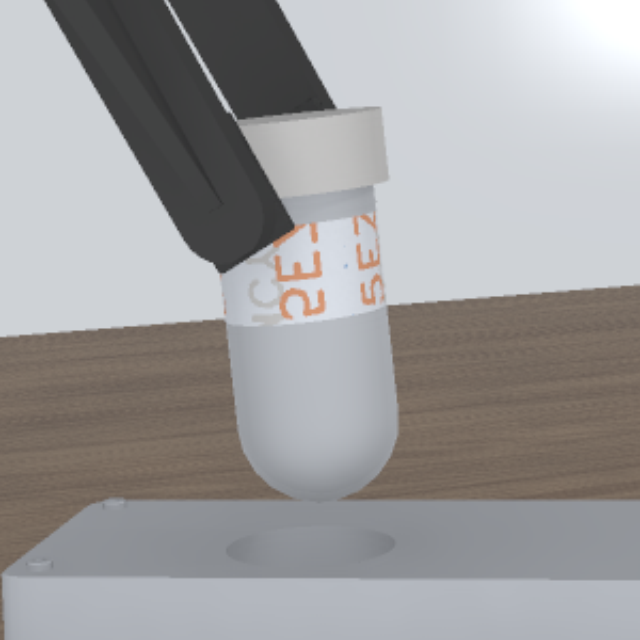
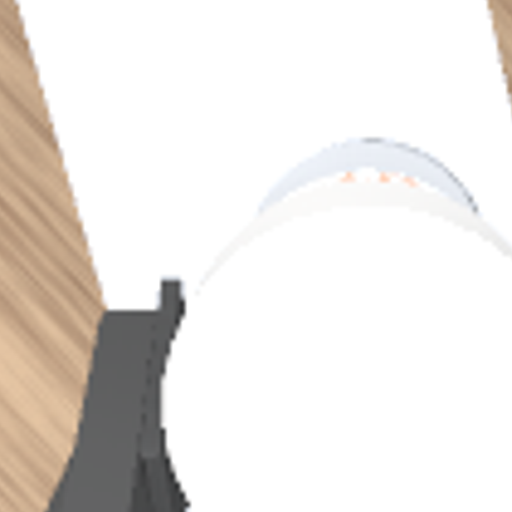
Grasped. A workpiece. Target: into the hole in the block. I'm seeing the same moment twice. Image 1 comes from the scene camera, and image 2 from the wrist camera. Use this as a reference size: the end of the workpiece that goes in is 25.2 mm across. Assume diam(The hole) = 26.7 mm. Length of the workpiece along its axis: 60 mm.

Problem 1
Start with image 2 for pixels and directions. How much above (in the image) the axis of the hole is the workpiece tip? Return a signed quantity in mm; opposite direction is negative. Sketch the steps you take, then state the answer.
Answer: Tip at (365, 240), hole at (372, 254)
Gap along the axis ≈ 7.6 mm
Pushed straight in, it lands at (366, 231)
Its miss has a component of 23.8 px toward the top of the picture
Scale that way ≈ 8.62 px/mm
Offset = 23.8 / 8.62 = 2.8 mm
Final answer: 2.8
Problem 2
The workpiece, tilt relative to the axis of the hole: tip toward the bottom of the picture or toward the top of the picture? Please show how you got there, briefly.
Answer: Tip at (365, 240)
50 mm back along its center line: (368, 372)
If it were straight, that would be at (356, 329)
The difference has a component of 43.7 px toward the bottom of the picture
At about 12.45 px/mm, that's 43.7 / 12.45 = 3.5 mm
Its tail end leans asin(3.5 / 50) = 4° that way, so its tip points toward the top of the picture
Final answer: Up
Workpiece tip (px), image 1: (326, 498)
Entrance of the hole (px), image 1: (310, 546)
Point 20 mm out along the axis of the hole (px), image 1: (305, 420)
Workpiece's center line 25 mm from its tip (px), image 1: (309, 340)
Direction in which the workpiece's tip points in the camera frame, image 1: [0.11, 0.99, 0.06]
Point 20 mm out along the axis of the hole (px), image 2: (370, 283)
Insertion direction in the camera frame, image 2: [0.00, -0.21, 0.98]
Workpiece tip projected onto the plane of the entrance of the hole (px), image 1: (328, 546)
